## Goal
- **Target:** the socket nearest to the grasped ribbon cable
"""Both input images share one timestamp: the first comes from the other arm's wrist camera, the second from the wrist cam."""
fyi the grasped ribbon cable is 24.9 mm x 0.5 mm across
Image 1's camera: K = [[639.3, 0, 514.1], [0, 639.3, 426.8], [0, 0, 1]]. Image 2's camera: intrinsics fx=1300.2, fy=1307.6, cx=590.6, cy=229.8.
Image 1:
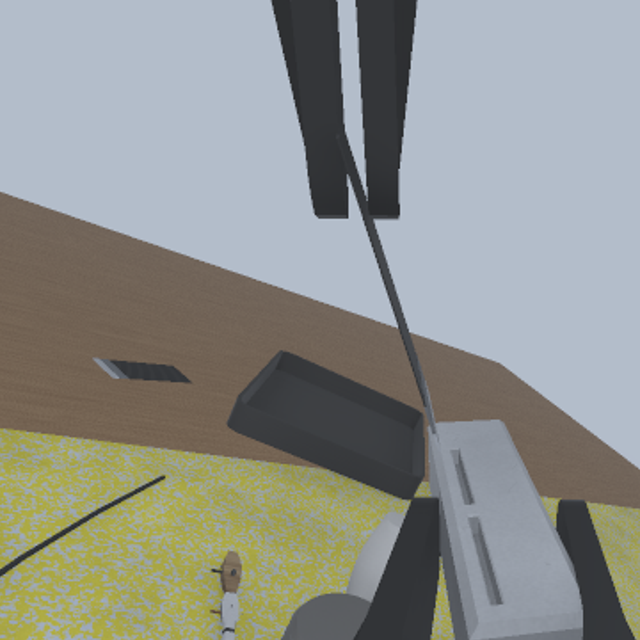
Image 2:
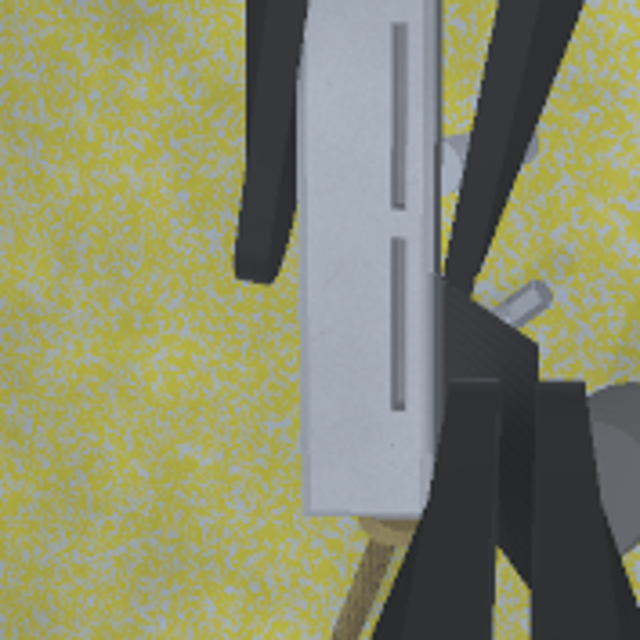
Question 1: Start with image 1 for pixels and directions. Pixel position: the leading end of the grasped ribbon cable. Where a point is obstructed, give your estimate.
(433, 419)

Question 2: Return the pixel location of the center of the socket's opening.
(461, 473)

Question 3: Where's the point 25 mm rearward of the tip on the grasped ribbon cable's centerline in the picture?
(396, 306)

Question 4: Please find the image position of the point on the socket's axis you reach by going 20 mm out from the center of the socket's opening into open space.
(461, 383)

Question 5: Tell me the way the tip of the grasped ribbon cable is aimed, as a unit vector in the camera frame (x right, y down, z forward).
[0.20, 0.82, 0.53]

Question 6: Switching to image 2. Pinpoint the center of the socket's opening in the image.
(398, 326)

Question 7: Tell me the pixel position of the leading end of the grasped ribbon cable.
(430, 361)

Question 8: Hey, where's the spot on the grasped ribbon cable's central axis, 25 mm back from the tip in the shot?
(469, 402)

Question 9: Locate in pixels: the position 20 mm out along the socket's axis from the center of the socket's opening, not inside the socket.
(383, 372)

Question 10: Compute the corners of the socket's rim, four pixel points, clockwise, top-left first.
(392, 239), (405, 239), (404, 411), (392, 410)

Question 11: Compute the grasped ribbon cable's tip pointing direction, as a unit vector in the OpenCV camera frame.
[-0.30, -0.10, 0.95]

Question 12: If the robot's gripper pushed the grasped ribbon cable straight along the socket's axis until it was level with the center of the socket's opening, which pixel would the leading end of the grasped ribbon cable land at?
(436, 335)

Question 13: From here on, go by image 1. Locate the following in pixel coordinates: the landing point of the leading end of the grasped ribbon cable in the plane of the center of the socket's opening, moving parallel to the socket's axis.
(434, 472)

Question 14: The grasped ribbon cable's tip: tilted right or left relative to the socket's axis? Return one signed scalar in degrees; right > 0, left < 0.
14

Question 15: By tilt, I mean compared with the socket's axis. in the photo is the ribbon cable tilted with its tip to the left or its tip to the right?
right

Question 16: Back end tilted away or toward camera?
toward

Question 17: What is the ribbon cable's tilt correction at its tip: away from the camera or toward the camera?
The tip needs 9° toward the camera.
